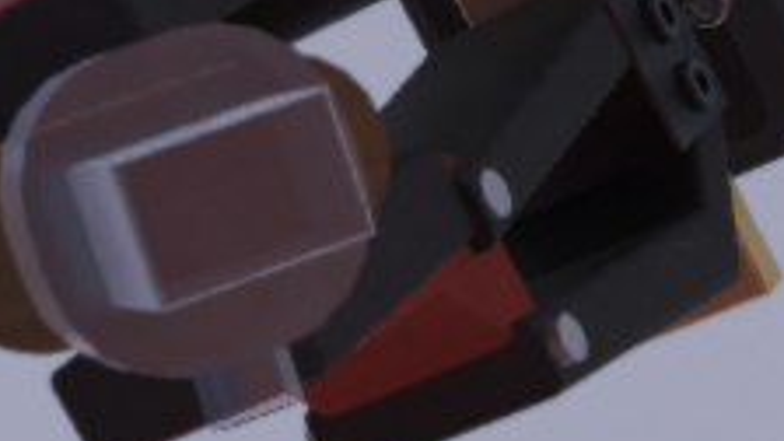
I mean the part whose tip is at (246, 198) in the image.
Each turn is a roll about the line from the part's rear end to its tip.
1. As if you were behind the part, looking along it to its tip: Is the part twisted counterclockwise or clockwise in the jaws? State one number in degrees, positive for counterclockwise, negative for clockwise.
10
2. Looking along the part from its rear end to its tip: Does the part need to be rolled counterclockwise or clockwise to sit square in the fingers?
Clockwise
